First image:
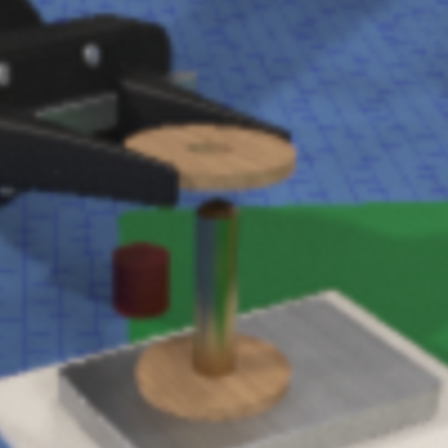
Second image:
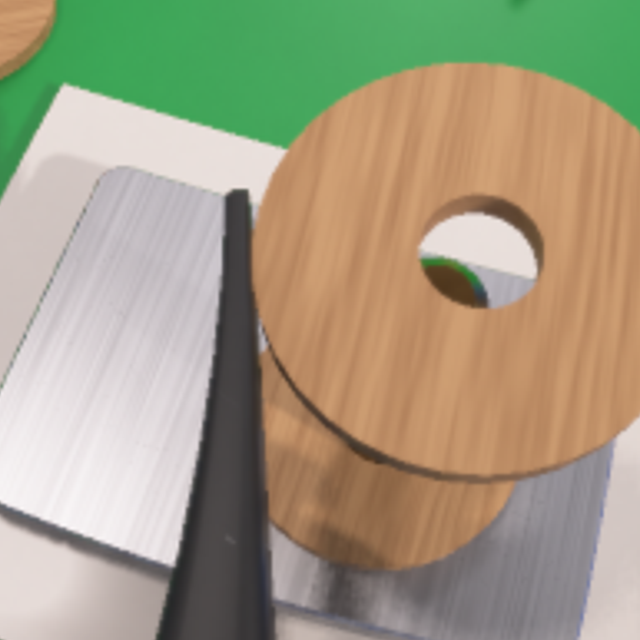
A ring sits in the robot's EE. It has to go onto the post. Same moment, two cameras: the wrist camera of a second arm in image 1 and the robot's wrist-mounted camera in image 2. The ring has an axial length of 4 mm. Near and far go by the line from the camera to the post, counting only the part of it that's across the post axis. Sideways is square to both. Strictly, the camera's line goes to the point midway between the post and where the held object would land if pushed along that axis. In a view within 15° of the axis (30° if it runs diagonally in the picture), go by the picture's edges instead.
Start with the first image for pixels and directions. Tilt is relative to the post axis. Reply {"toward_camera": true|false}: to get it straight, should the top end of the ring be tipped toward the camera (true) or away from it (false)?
{"toward_camera": true}

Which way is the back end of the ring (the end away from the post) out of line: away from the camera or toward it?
Away from the camera

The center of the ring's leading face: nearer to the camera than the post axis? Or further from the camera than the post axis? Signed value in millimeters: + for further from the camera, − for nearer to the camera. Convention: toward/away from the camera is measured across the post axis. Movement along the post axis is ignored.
0

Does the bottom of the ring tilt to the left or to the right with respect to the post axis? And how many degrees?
left, 1 degree

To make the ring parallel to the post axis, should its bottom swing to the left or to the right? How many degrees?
right, 1 degree
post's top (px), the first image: x=217, y=203
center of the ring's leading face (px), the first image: x=209, y=165
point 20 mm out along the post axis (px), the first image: x=219, y=125
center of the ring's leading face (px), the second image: x=476, y=268
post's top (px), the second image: x=440, y=296
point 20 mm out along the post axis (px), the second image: x=478, y=203
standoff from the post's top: 10 mm
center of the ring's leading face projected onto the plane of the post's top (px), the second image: x=457, y=309
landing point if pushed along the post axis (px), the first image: x=208, y=204

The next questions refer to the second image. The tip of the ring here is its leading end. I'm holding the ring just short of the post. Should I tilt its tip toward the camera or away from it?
Toward the camera.

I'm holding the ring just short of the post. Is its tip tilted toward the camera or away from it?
Away from the camera.

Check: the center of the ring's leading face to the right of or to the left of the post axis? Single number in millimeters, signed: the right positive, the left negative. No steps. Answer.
2

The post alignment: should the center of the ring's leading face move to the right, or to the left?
left
